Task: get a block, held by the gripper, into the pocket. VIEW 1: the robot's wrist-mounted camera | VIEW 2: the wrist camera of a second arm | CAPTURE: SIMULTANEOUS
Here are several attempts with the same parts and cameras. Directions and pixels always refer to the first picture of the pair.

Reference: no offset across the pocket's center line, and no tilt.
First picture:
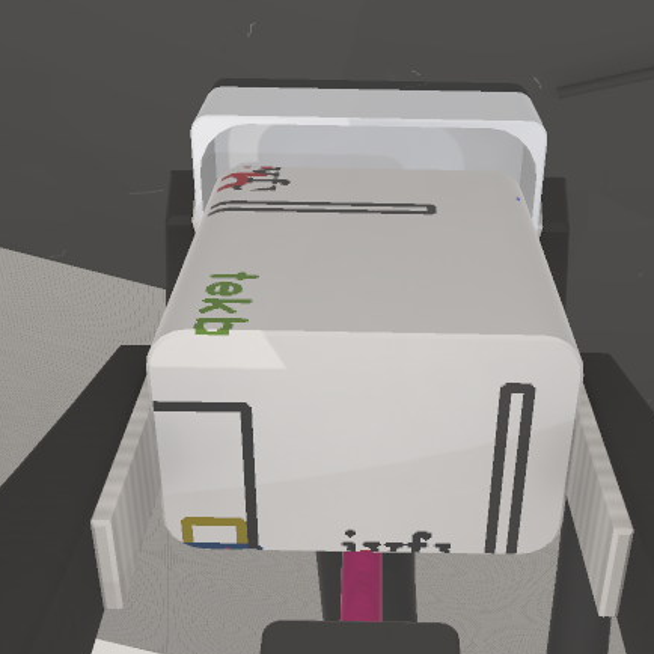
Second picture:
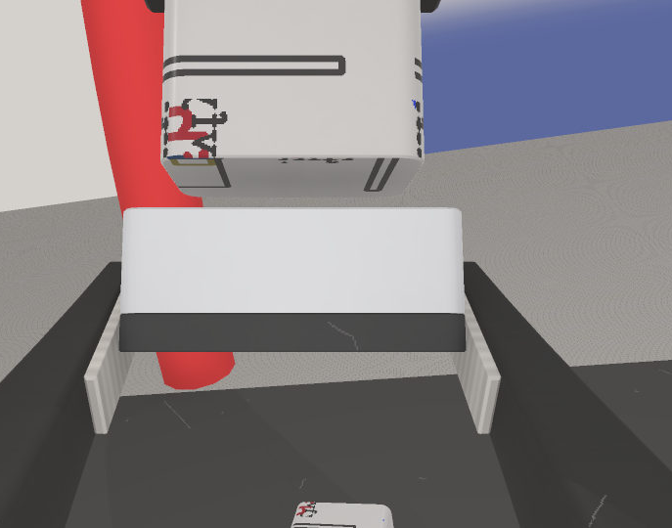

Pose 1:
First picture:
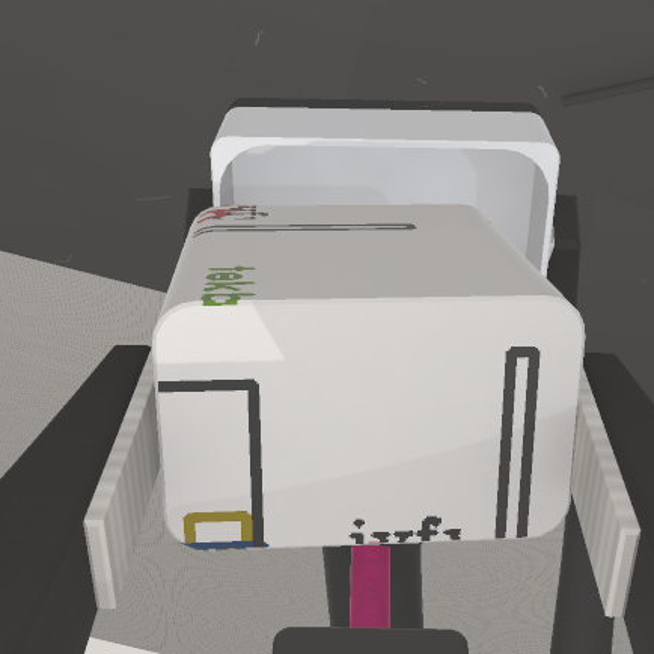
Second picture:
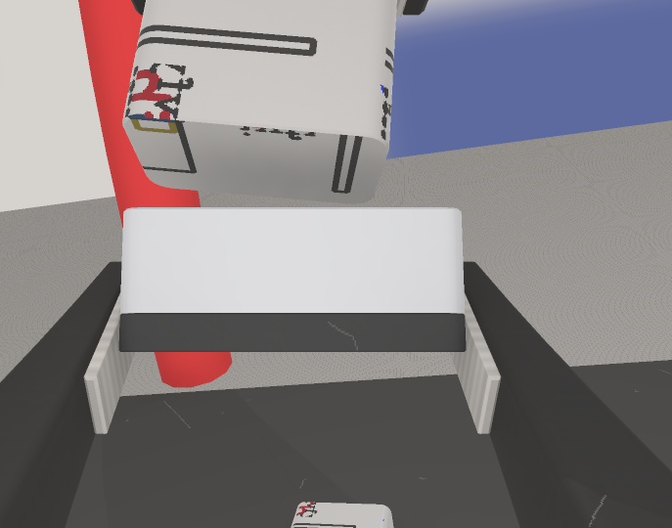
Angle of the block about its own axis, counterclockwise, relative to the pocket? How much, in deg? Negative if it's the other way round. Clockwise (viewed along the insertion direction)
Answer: 0.0
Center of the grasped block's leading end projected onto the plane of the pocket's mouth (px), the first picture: [343, 266]

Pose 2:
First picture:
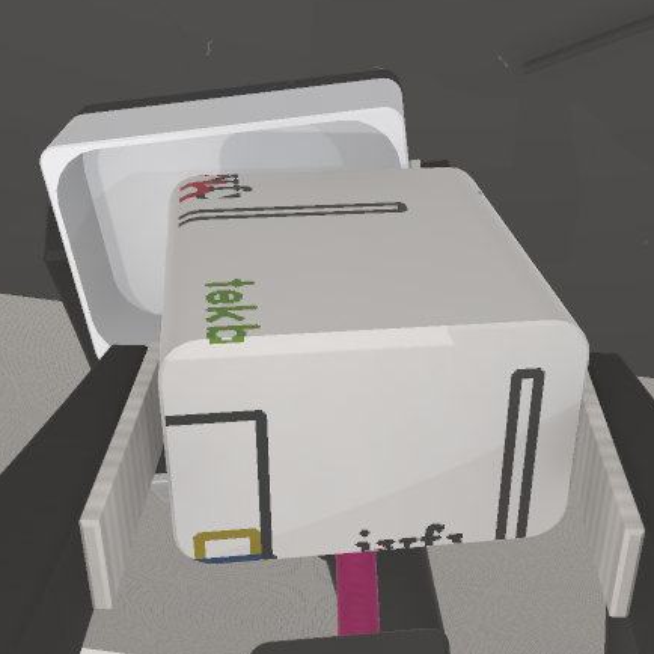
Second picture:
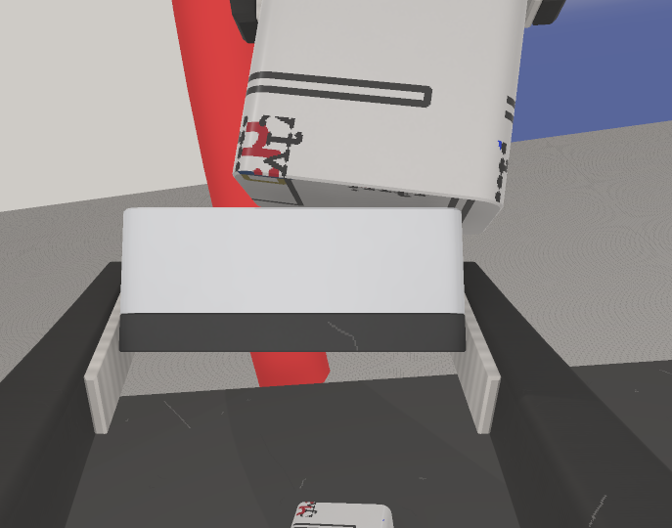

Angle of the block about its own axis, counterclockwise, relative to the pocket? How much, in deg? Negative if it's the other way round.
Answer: -7.9
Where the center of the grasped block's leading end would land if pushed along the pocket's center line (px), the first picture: [327, 252]

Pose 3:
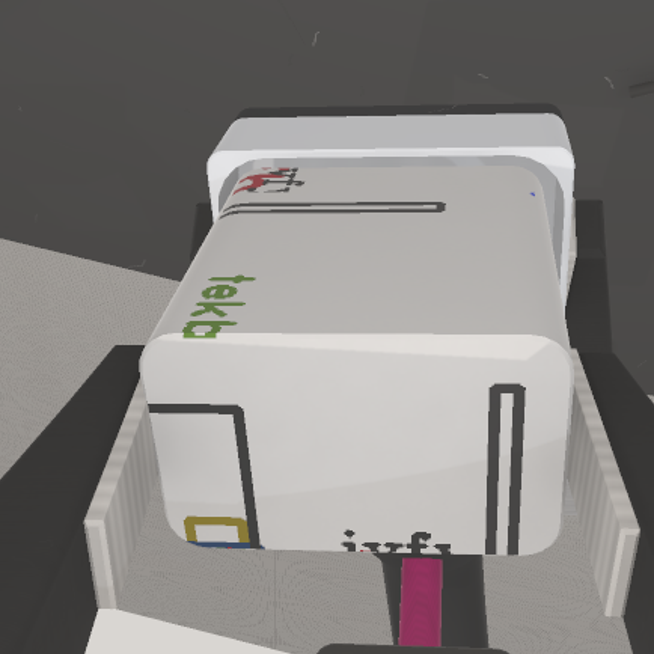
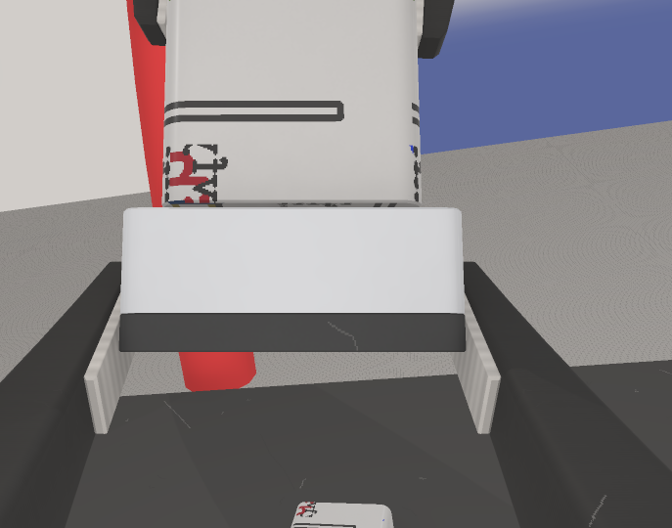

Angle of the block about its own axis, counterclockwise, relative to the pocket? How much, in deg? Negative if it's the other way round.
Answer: 0.0
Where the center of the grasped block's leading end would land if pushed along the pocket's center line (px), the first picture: [389, 251]

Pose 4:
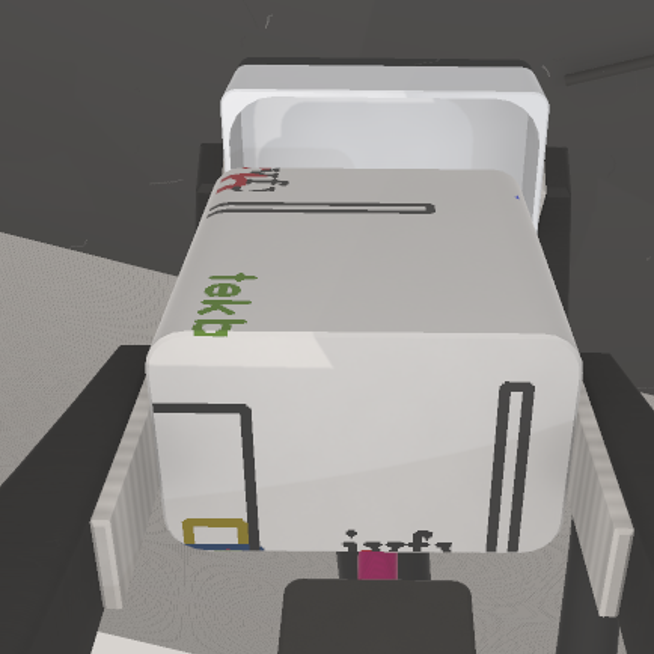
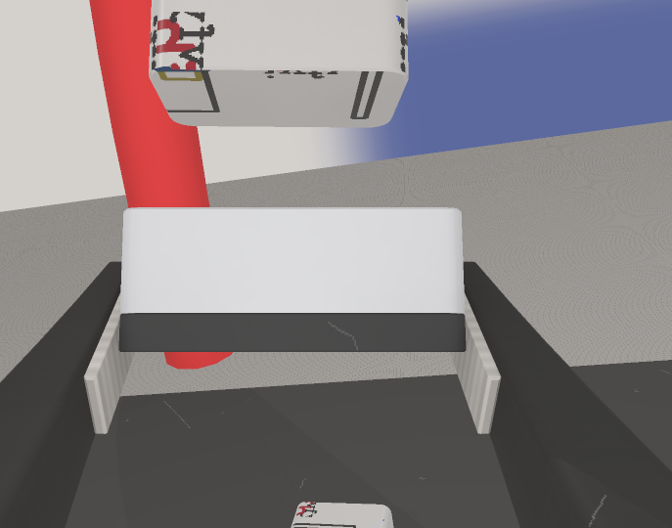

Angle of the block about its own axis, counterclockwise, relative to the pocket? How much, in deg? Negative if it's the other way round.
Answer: 0.0
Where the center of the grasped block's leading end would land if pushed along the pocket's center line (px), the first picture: [369, 200]
